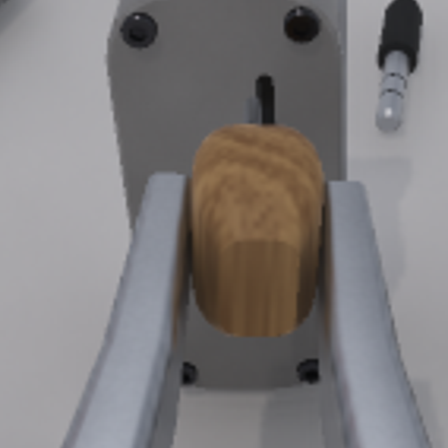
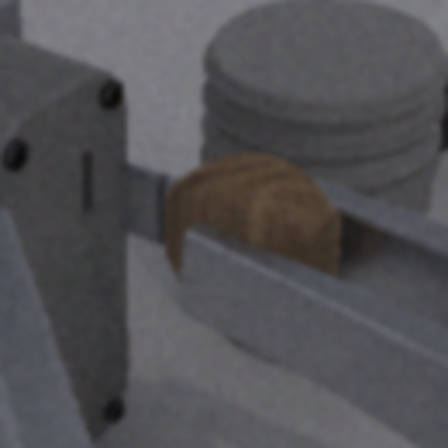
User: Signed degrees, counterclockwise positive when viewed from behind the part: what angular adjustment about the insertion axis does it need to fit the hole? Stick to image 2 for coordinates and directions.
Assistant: +5
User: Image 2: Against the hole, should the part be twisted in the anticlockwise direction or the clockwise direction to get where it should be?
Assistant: anticlockwise
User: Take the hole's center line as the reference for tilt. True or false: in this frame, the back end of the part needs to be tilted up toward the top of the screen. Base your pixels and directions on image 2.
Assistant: False
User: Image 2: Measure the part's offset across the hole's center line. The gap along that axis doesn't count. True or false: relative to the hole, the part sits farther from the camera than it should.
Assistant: False
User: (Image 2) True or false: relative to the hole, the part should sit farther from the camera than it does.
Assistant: True
